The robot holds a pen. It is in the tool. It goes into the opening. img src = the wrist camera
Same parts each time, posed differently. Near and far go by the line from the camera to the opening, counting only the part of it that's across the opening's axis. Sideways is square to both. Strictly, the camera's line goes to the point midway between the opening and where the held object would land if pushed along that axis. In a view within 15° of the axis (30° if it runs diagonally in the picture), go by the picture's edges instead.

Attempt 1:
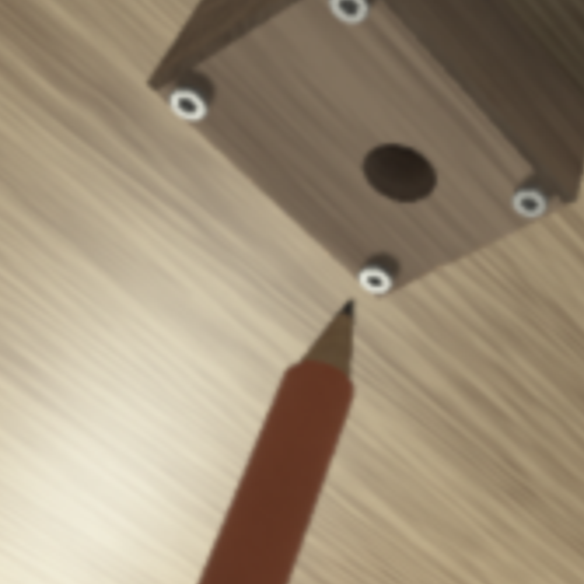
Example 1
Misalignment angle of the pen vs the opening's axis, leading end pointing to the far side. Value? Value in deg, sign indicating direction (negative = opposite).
0
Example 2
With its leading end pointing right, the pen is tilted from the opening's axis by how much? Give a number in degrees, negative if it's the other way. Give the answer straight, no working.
0
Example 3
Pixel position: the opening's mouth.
(399, 173)
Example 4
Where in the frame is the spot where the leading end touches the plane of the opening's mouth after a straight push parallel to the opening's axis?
(399, 173)

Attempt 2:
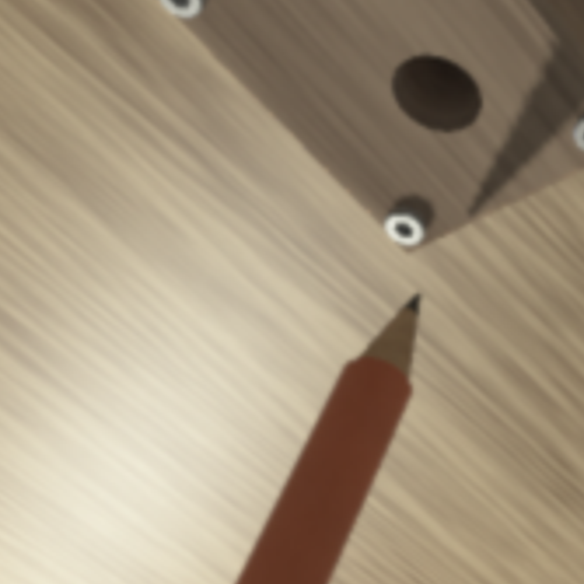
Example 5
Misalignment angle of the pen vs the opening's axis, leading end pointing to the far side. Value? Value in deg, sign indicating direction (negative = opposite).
-3
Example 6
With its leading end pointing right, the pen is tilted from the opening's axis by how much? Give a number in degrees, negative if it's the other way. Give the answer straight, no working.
2
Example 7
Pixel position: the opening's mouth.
(437, 94)
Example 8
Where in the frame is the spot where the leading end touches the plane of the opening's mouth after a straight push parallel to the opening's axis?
(430, 265)

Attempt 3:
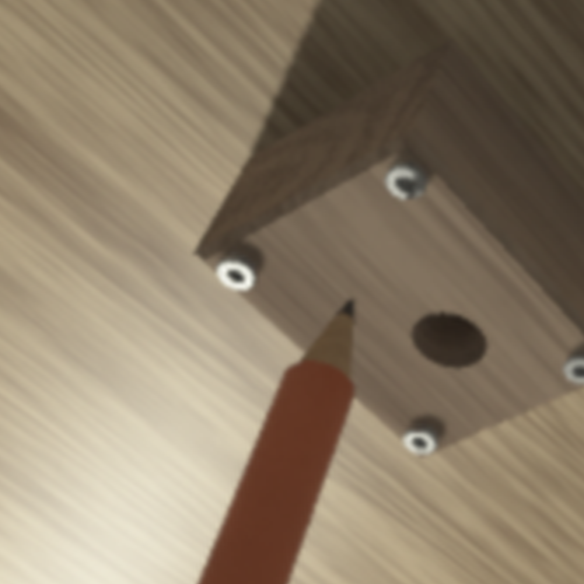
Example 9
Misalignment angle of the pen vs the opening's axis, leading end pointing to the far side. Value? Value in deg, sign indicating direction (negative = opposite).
-2
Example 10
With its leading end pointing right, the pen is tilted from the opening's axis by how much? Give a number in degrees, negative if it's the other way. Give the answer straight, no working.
-1
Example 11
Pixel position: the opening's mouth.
(449, 340)
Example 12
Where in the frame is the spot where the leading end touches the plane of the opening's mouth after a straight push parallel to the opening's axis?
(367, 262)

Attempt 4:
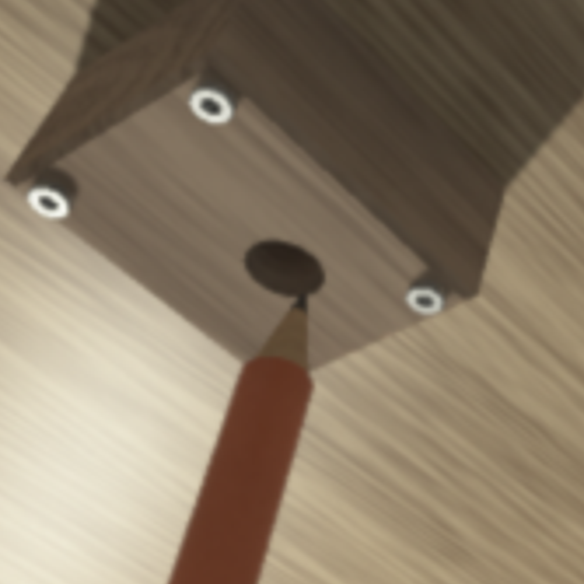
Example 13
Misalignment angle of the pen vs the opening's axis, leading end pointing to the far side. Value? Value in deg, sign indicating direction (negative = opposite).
4
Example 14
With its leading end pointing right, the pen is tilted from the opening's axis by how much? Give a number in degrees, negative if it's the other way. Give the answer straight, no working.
-3
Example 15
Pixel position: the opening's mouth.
(284, 269)
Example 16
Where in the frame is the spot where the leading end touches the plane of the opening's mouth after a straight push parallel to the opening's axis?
(318, 257)

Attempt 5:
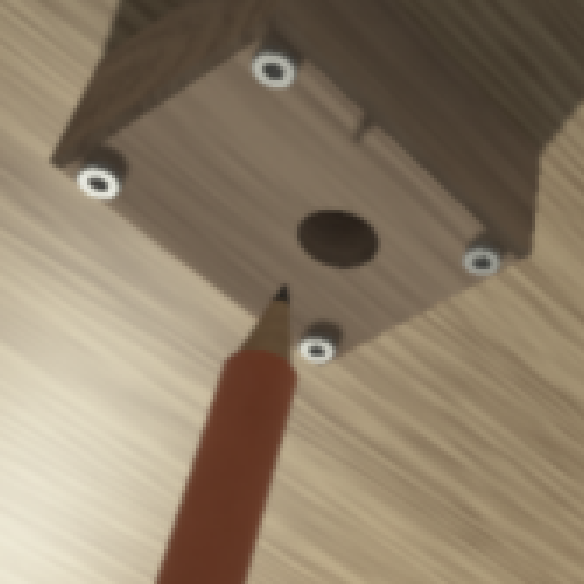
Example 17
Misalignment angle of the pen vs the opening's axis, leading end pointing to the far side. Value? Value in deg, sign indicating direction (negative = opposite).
0
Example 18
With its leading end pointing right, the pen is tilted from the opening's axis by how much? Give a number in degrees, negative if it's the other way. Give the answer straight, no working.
0
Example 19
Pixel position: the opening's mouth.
(338, 239)
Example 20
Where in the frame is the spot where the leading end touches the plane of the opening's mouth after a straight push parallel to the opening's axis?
(298, 237)

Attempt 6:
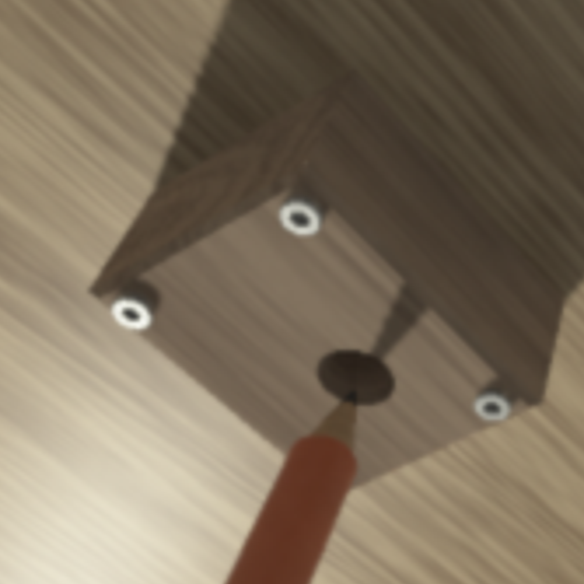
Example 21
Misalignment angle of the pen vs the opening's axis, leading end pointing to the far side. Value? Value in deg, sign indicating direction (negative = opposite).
8
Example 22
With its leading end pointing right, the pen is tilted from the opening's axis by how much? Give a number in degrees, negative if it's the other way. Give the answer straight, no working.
2
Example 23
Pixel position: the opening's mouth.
(355, 378)
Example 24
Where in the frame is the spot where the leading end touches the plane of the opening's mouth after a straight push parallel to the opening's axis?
(356, 387)

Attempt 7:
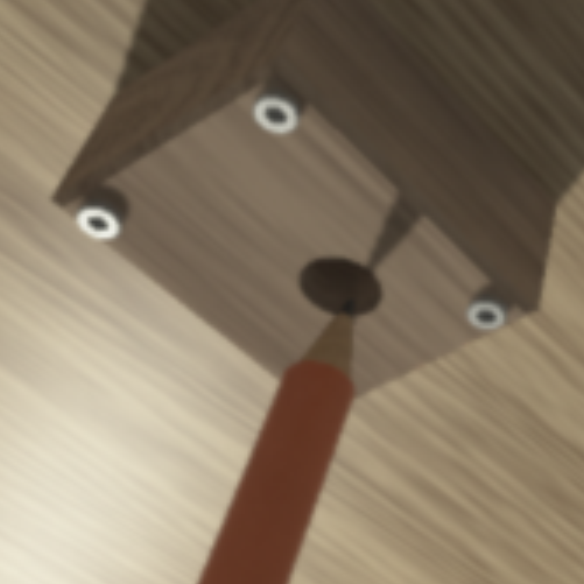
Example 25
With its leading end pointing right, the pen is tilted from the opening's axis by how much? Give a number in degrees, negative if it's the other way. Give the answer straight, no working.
2
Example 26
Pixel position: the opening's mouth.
(340, 287)
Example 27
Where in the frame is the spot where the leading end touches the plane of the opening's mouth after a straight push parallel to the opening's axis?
(354, 292)

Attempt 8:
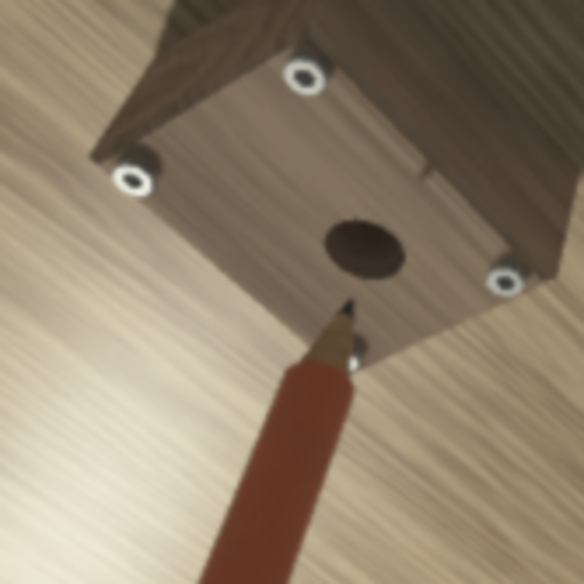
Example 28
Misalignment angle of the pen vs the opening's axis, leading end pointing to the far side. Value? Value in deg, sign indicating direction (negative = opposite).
0
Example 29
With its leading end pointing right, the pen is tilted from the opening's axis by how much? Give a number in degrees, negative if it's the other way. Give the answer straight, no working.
0
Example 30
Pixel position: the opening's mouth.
(364, 250)
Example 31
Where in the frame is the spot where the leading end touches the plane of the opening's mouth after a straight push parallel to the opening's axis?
(367, 258)
